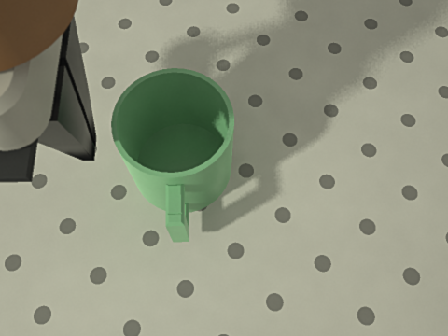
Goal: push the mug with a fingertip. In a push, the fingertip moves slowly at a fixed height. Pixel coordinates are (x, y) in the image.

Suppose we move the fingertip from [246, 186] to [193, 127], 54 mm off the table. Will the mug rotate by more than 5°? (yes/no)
yes
